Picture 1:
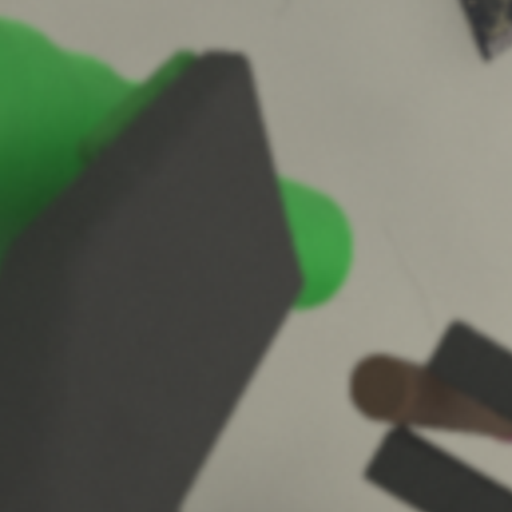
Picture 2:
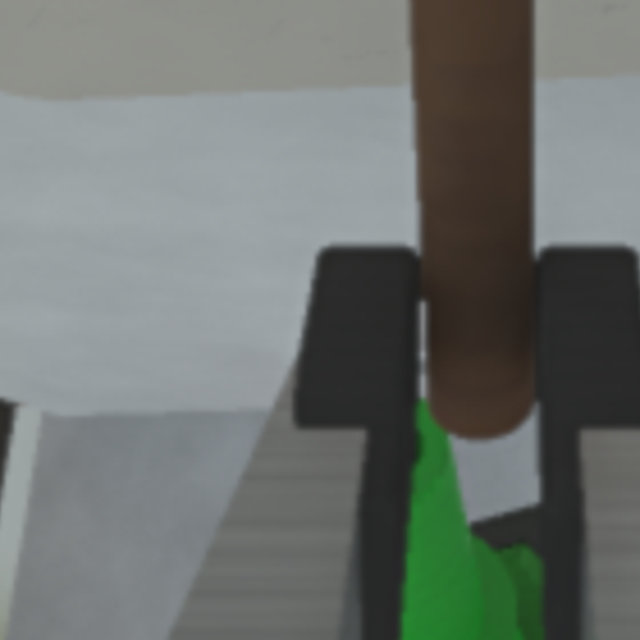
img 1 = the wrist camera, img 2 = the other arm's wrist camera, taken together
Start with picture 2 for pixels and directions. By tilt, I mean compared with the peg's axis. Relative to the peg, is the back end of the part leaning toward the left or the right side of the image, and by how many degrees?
Toward the right side, 6 degrees
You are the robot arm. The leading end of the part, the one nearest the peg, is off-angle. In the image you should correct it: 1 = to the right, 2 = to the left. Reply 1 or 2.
1
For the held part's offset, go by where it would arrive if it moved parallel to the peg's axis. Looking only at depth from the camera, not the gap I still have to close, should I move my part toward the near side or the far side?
Toward the near side.
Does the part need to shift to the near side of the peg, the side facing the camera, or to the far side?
near
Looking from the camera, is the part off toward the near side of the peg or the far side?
Far side
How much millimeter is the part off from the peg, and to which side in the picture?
8.8 mm to the left
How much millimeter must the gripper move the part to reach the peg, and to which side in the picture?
8.8 mm to the right
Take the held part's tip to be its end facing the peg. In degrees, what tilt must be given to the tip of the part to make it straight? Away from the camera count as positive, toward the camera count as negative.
+5°
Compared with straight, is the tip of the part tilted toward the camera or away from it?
The tip is tilted 5° toward the camera.
